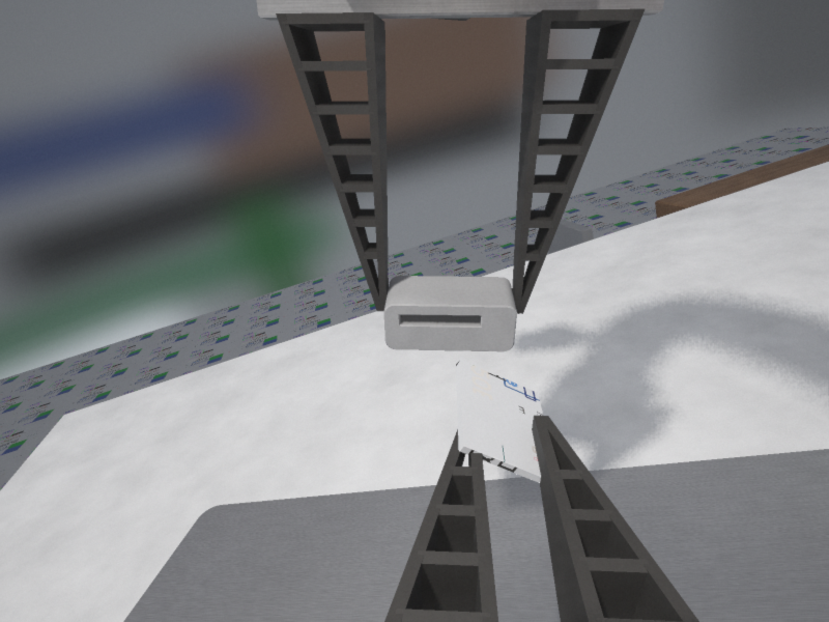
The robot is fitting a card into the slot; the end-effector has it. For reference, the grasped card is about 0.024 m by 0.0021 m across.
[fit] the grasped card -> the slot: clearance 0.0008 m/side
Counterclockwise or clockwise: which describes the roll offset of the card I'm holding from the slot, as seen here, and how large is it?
Clockwise, 27°.
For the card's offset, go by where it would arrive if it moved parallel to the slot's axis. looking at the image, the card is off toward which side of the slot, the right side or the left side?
the right side
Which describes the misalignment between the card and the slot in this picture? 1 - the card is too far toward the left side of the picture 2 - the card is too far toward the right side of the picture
2
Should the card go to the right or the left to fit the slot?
It should go to the left.
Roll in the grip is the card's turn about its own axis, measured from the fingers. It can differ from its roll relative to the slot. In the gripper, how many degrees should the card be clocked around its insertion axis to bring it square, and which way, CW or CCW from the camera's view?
27° CCW
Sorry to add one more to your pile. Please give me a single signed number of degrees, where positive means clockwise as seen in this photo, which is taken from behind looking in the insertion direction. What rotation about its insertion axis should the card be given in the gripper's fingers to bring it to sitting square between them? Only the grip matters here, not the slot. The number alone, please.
-27
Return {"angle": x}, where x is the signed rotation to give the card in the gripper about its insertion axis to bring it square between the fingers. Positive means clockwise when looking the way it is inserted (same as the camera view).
{"angle": -27}
